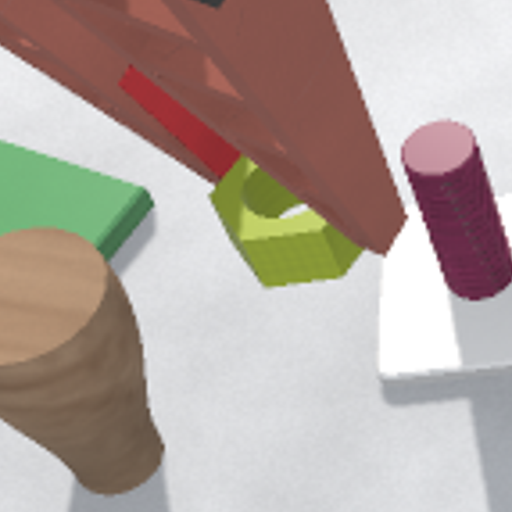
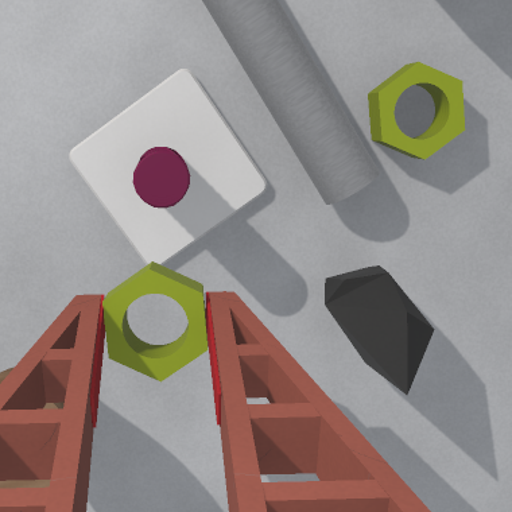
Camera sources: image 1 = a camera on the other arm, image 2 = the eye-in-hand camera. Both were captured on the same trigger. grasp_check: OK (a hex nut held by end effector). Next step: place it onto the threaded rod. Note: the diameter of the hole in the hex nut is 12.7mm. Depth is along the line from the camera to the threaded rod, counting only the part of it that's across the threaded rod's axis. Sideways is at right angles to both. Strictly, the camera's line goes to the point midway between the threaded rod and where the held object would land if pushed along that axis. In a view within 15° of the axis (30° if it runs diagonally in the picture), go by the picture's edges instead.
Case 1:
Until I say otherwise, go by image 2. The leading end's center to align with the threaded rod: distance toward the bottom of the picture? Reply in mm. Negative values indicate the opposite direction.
-26.7
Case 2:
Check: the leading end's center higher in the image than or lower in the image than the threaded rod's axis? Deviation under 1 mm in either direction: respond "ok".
lower
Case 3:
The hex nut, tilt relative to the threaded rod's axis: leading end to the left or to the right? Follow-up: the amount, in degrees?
3.1 degrees right
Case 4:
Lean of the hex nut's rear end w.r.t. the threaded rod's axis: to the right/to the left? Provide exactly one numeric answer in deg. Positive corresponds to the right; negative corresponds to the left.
-3.1
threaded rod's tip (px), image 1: (437, 147)
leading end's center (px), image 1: (309, 234)
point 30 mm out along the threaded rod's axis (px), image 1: (388, 2)
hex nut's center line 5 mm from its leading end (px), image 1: (298, 210)
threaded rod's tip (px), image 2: (161, 179)
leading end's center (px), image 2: (158, 314)
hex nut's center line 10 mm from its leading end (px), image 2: (155, 326)
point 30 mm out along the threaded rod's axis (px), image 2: (162, 192)
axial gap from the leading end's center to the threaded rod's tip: 7.6 mm
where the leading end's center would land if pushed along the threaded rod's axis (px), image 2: (158, 306)
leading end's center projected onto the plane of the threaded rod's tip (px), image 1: (323, 267)
